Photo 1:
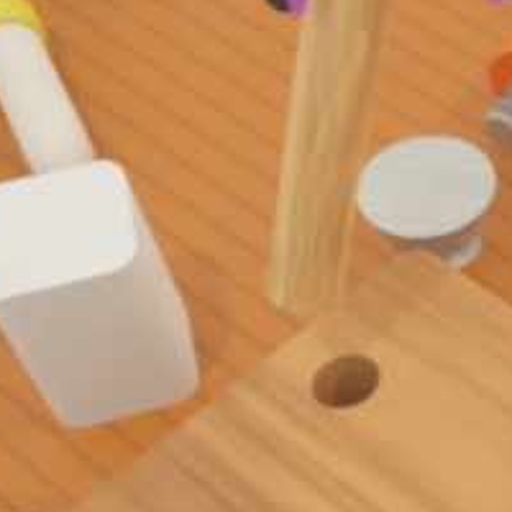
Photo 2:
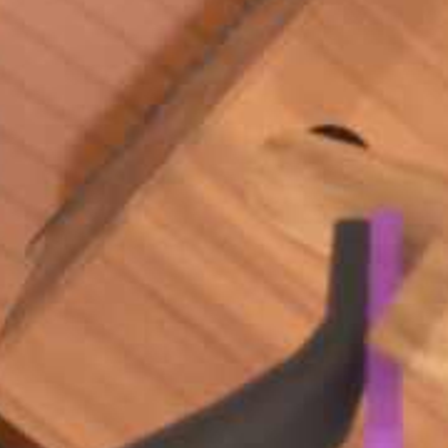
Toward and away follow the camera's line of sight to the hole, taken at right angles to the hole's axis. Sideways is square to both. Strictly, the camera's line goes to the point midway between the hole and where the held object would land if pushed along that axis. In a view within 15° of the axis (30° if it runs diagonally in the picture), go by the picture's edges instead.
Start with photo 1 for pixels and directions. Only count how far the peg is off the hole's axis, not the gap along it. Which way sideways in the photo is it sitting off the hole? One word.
left
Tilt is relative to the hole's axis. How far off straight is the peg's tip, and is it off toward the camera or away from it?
5°, toward the camera
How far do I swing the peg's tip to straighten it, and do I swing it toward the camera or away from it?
5°, away from the camera
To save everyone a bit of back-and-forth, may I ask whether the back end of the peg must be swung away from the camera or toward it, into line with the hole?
Toward
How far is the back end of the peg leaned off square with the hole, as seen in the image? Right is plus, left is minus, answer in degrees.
25°
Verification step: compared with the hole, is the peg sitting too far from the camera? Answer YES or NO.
YES
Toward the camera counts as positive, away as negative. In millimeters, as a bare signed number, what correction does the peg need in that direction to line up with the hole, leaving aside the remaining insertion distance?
5.8
